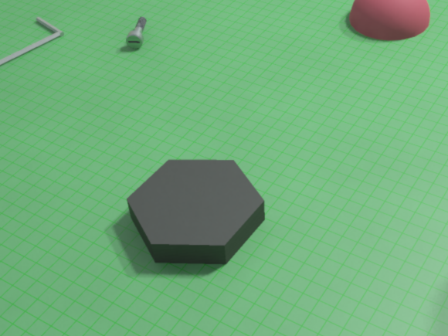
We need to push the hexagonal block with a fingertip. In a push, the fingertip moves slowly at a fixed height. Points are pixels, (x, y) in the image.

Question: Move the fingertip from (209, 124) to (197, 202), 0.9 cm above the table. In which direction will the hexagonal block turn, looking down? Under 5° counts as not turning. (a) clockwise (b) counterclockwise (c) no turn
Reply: c
